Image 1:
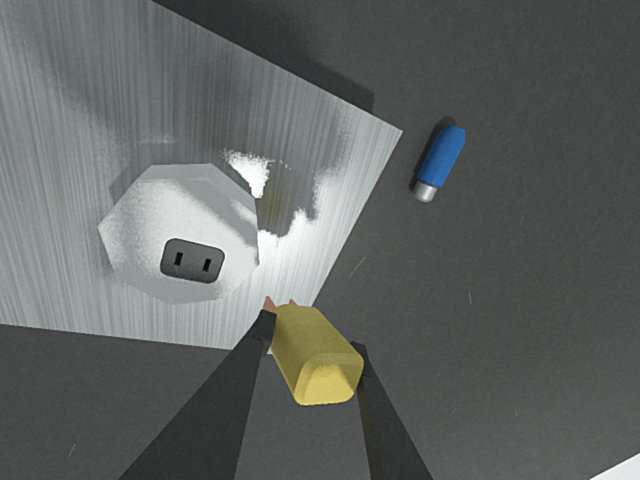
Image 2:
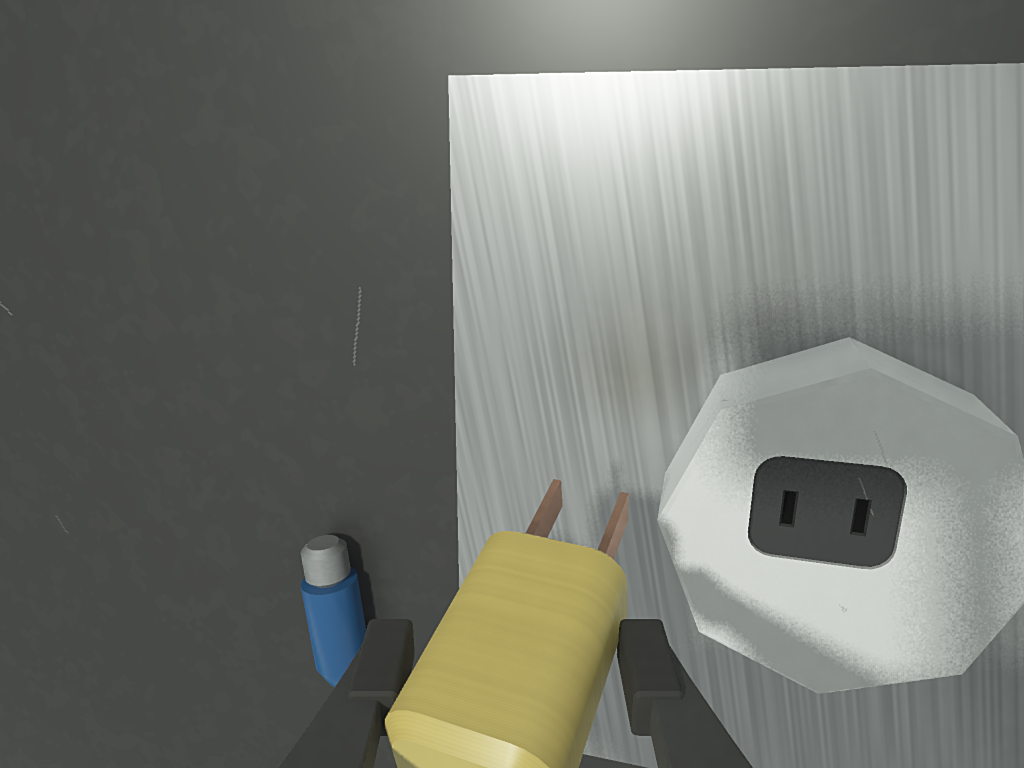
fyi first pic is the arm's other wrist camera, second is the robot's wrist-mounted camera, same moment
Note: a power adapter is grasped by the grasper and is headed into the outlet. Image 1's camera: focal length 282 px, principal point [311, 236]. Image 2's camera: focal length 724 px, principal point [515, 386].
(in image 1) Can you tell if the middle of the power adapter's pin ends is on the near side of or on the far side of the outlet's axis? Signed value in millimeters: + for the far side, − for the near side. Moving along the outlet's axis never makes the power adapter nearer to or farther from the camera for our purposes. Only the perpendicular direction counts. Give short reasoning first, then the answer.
Image 1: tip at [277, 302], outlet at [192, 262]
Image 2: tip at [591, 497], outlet at [824, 513]
Let g be the gap along the axis, d the offset away from image 1's camera, and s the offset to the right in image 1
s ≈ 39.5 mm
In image 1 it looks 11.7 mm out along the axis: 0.55 g + 0.81 d - 0.21 s = 11.7
In image 2 it looks -10.8 mm out along the axis: 0.46 g - 0.89 d - 0.07 s = -10.8
Solving: g = 13.1 mm, d = 15.8 mm
=> 15.8
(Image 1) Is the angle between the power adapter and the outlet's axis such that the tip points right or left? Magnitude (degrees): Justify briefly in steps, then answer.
Tip at [277, 302]
50 mm back along its center line: [325, 370]
If it were straight, that would be at [295, 401]
The difference has a component of 27.4 px right
At about 2.9 px/mm, that's 27.4 / 2.9 = 9.4 mm
Its tail end leans asin(9.4 / 50) = 11° that way, so its tip points left
=> left, 11°
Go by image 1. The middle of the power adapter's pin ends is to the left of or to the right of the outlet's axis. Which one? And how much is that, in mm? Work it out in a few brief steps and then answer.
Tip at [277, 302], outlet at [192, 262]
Gap along the axis ≈ 13.2 mm
Pushed straight in, it lands at [274, 286]
Its miss has a component of 81.9 px right
Scale that way ≈ 2.07 px/mm
Offset = 81.9 / 2.07 = 39.6 mm
=> right, 39.6 mm
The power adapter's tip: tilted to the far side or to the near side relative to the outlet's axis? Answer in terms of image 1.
far side
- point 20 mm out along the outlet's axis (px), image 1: [186, 288]
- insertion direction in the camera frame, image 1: [-0.22, -0.46, 0.86]
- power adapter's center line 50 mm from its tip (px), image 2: [483, 742]
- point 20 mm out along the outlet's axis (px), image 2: [840, 569]
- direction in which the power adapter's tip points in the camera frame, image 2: [0.36, -0.53, 0.77]
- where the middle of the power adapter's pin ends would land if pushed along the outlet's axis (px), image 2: [601, 469]
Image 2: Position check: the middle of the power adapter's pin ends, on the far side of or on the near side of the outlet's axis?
near side
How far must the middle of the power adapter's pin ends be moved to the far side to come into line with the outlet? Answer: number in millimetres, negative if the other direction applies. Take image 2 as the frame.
6.4
